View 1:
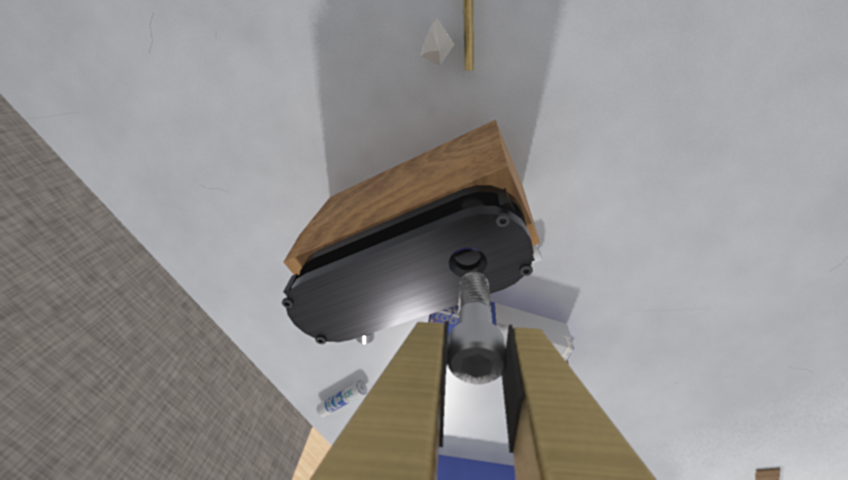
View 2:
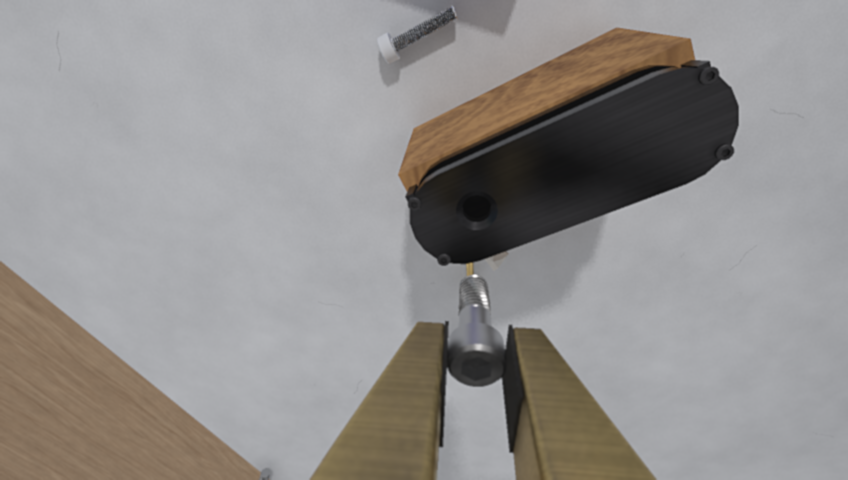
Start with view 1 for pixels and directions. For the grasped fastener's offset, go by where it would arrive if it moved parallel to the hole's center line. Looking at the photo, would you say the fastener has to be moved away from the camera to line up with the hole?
Yes

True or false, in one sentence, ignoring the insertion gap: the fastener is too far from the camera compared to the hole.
False, it is not too far from the camera.

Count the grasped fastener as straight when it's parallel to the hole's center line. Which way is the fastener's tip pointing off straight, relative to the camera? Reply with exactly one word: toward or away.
away

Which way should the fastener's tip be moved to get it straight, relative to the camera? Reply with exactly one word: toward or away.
toward

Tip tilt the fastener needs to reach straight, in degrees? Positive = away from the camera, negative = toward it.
-4°

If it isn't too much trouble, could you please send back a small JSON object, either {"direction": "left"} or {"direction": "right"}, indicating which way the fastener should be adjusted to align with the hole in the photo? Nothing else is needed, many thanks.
{"direction": "left"}

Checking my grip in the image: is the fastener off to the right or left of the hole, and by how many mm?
Right, 1 mm
